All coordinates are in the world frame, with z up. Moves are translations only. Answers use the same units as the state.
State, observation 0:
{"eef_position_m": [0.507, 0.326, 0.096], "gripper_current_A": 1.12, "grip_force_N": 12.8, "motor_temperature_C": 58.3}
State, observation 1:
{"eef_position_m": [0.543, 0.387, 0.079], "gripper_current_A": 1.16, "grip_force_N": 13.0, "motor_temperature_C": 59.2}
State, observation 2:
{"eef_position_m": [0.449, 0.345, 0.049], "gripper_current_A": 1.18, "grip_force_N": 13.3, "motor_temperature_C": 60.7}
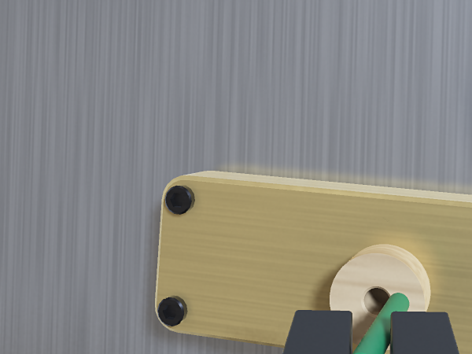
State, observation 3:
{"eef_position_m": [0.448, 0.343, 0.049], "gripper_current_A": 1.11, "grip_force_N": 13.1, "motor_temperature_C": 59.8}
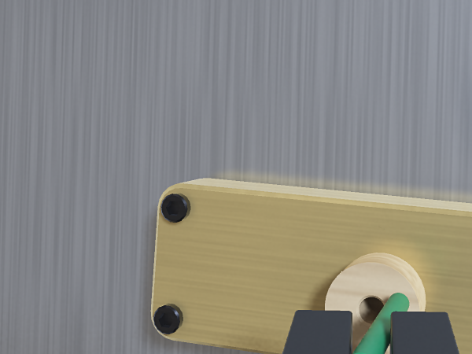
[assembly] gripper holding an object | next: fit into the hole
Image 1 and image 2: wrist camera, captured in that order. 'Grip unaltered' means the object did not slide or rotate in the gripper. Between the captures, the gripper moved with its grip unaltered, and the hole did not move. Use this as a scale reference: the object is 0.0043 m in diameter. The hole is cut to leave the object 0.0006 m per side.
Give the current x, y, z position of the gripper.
[0.448, 0.343, 0.049]
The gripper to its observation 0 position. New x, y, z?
[0.507, 0.326, 0.096]
